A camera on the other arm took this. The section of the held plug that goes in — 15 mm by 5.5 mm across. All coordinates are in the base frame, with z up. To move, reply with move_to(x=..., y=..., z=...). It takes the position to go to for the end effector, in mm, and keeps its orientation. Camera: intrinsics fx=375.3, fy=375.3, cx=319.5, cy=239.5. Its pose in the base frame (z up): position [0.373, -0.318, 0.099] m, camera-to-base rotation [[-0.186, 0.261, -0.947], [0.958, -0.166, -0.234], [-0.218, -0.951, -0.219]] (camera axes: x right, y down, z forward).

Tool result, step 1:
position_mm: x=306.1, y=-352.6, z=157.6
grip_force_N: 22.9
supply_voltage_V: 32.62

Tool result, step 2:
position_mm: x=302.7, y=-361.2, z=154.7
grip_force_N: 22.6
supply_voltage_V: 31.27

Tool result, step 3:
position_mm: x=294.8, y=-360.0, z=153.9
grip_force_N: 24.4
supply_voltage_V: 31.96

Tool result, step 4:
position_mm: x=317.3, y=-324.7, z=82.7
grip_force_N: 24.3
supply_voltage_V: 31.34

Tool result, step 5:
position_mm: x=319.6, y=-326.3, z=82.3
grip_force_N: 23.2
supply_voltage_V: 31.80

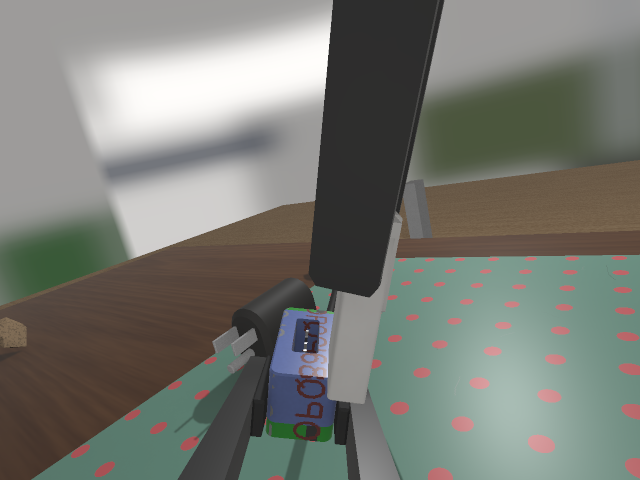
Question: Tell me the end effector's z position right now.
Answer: 82.3
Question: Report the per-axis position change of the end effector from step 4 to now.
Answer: x=2.3, y=-1.6, z=-0.4
